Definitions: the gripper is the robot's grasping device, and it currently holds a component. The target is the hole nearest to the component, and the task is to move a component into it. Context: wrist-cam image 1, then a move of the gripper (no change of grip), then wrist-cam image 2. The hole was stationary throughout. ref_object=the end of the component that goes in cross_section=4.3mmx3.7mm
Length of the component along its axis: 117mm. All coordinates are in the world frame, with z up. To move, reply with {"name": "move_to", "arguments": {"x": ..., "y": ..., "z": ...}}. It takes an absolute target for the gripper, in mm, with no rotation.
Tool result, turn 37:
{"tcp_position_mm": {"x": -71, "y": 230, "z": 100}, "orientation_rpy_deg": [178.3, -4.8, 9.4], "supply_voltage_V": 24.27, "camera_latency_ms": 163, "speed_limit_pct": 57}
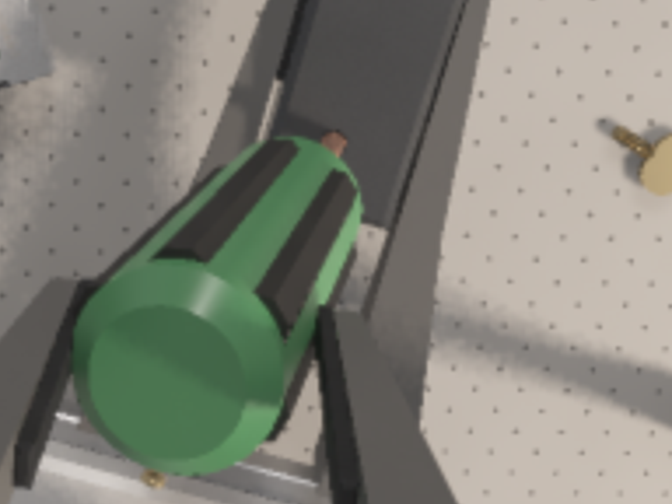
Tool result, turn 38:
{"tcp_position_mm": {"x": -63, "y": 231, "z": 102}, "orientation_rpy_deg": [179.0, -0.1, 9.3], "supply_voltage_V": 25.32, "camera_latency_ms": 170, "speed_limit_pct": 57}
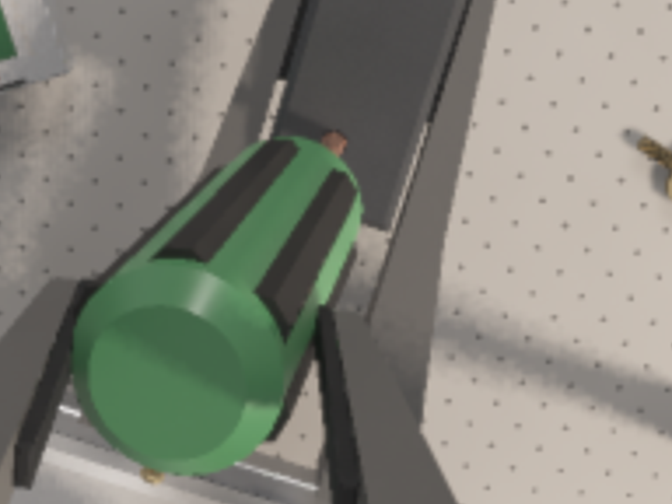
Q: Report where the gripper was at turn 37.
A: {"x": -71, "y": 230, "z": 100}

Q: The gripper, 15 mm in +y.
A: {"name": "move_to", "arguments": {"x": -63, "y": 246, "z": 102}}
